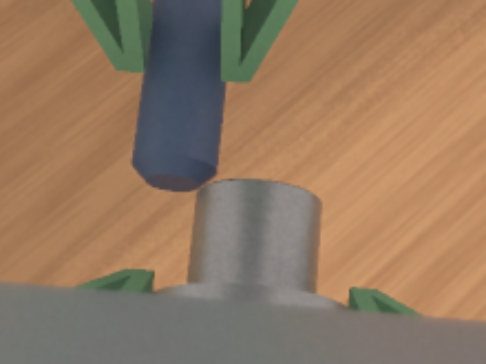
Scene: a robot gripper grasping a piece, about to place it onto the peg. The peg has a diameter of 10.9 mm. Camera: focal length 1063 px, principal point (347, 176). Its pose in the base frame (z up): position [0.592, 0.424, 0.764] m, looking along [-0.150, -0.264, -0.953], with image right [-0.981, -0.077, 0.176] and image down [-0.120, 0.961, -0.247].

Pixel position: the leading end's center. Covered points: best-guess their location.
(259, 198)
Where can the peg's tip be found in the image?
(172, 183)
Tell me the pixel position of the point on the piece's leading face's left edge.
(196, 192)
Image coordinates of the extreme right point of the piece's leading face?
(322, 205)
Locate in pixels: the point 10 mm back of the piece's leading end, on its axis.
(252, 275)
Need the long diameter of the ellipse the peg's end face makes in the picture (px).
55
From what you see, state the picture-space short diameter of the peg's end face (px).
17
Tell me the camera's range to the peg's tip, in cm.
13.6 cm
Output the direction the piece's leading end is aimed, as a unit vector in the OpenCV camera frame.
[0.06, -0.94, 0.33]
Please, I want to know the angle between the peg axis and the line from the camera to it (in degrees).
72.0
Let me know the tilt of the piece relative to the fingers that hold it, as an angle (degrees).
64.5
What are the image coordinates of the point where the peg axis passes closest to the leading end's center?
(171, 192)
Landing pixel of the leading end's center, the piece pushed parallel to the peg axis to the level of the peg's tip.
(260, 189)
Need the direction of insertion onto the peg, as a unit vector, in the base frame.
[0.01, -1.00, -0.07]
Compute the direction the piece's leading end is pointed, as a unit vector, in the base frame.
[0.01, -1.00, -0.08]
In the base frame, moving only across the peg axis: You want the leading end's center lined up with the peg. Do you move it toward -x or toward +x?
+x
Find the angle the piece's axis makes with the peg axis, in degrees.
0.3
